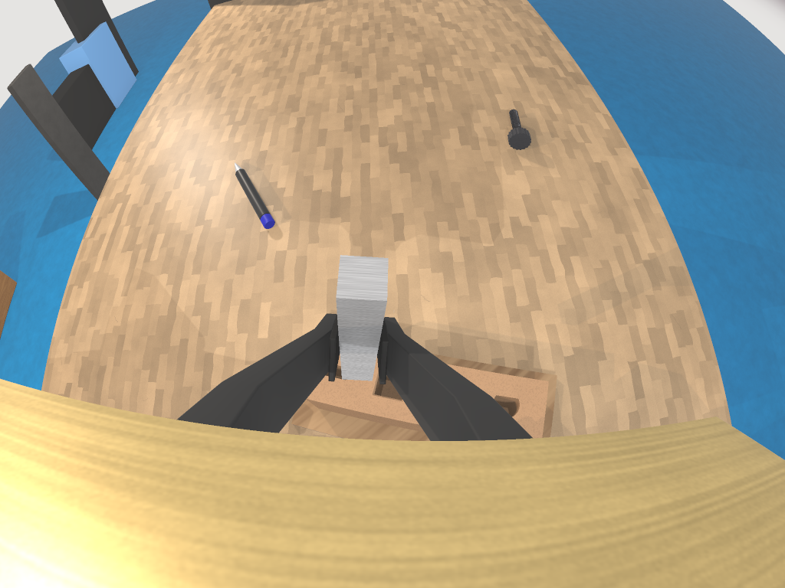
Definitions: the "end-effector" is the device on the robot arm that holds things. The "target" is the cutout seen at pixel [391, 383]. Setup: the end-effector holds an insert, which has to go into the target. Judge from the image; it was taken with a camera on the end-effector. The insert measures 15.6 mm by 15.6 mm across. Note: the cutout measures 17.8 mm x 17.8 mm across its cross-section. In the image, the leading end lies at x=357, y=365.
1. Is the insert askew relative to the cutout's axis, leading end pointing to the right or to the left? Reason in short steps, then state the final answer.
Leading end at x=357, y=365
50 mm back along its center line: x=359, y=328
If it were straight, that would be at x=340, y=331
The difference has a component of 19.3 px to the right
At about 2.44 px/mm, that's 19.3 / 2.44 = 7.9 mm
Its upper end leans asin(7.9 / 50) = 9° that way, so its leading end points to the left
Answer: Left
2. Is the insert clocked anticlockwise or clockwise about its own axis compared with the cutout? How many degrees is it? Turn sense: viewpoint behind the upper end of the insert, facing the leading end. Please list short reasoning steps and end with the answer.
Across its leading end, its midline runs from x=342, y=364 to x=372, y=366
Matched to the cutout, that would run from x=343, y=362 to x=372, y=369
So it's rolled about 12° anticlockwise
Answer: Anticlockwise, 12°
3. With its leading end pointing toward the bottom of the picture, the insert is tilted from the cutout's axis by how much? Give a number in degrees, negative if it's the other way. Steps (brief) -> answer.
Leading end at x=357, y=365
50 mm back along its center line: x=359, y=328
If it were straight, that would be at x=340, y=331
The difference has a component of 3.1 px toward the top of the picture
At about 2.3 px/mm, that's 3.1 / 2.3 = 1.3 mm
Its upper end leans asin(1.3 / 50) = 1° that way, so its leading end points toward the bottom of the picture
Answer: 1
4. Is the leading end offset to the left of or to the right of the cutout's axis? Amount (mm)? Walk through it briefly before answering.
Leading end at x=357, y=365, cutout at x=391, y=383
Gap along the axis ≈ 44.3 mm
Pushed straight in, it lands at x=368, y=385
Its miss has a component of 23.1 px to the left
Scale that way ≈ 1.6 px/mm
Offset = 23.1 / 1.6 = 14.4 mm
Answer: Left, 14.4 mm
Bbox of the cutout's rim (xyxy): [374, 367, 408, 399]
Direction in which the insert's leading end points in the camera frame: [-0.10, 0.47, 0.88]
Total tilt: 9°
